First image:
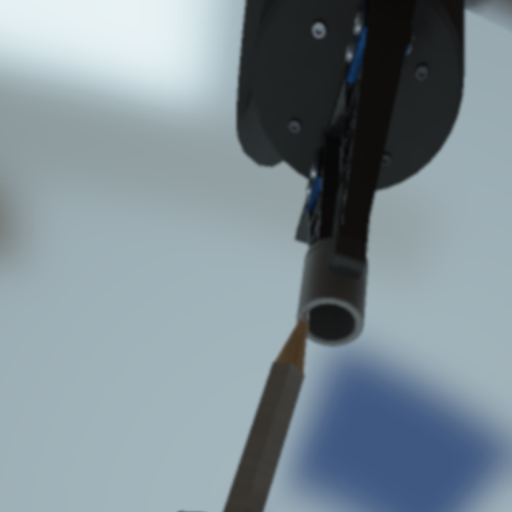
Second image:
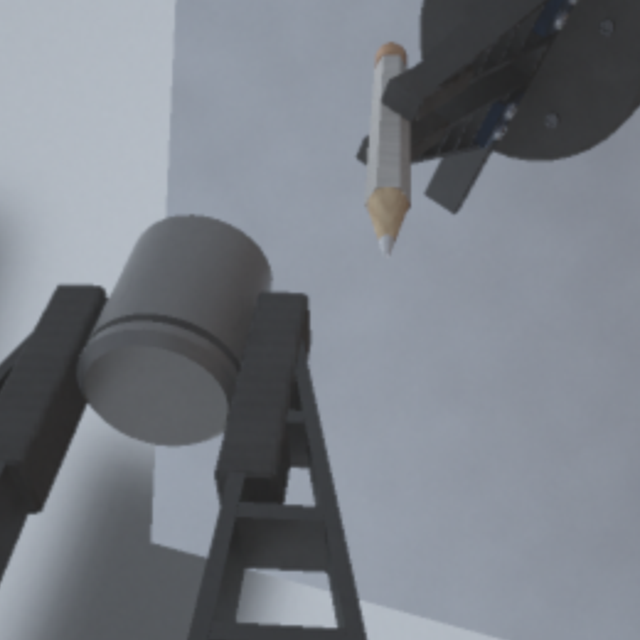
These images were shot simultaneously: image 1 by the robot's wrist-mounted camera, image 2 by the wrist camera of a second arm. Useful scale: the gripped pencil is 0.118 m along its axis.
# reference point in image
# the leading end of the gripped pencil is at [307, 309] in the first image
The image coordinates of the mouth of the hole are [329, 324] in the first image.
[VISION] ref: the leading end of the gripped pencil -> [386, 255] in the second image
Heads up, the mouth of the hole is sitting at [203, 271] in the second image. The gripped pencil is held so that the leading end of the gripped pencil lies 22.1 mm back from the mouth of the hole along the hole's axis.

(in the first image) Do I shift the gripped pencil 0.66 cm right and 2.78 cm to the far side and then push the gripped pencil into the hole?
No. Tilt the gripped pencil's rear end 8.3 degrees right, pivoting on its leading end. Then make that move, and slide it straight in.
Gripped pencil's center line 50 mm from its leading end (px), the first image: [251, 485]
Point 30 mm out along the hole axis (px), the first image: [321, 405]
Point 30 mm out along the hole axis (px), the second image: [242, 166]
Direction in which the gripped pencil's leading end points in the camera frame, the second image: [-0.03, 0.54, -0.84]
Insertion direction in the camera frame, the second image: [-0.08, 0.65, -0.76]
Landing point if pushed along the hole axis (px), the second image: [377, 341]
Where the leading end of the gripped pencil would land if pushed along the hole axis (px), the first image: [315, 245]
